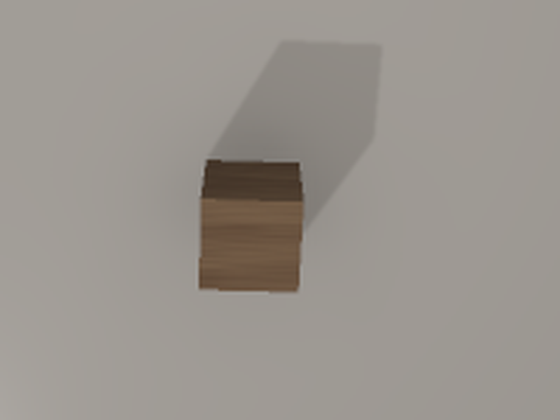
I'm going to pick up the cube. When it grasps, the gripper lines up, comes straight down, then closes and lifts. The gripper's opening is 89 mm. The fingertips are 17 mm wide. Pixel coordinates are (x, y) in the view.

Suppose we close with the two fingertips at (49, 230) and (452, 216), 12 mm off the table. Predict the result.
It's held firmly, and lifts cleanly.
